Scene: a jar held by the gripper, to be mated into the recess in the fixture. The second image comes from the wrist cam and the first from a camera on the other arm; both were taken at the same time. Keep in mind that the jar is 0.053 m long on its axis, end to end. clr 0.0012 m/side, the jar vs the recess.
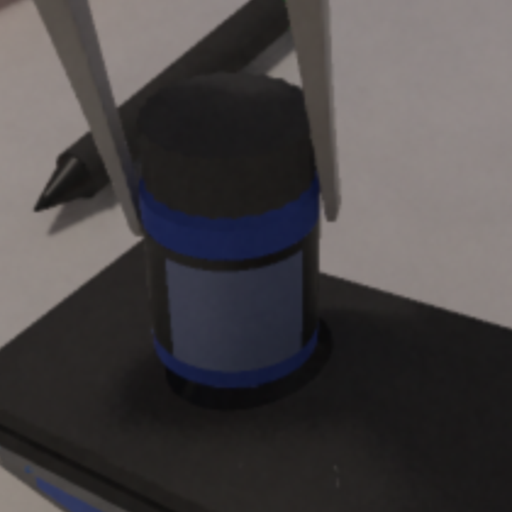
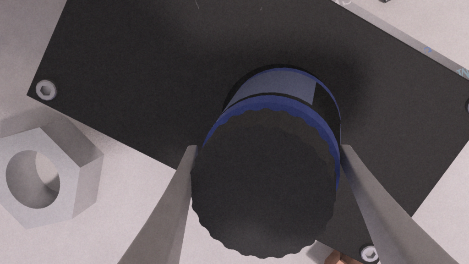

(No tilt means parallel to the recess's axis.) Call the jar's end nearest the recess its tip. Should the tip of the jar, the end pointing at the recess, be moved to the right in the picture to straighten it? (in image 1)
Yes

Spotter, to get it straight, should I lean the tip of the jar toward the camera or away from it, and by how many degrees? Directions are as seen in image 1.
Toward the camera, 3°

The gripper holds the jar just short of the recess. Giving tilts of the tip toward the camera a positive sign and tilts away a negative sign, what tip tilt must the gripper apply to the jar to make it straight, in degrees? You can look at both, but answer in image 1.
+3°

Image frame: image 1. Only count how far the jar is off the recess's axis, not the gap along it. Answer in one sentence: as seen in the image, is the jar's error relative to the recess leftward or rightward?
Its error is leftward.

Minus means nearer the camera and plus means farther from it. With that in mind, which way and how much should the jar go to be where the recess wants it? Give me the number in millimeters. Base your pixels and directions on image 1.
+0.8 mm

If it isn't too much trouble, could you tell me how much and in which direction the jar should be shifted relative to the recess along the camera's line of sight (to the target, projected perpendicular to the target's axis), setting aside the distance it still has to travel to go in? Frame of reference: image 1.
0.8 mm away from the camera
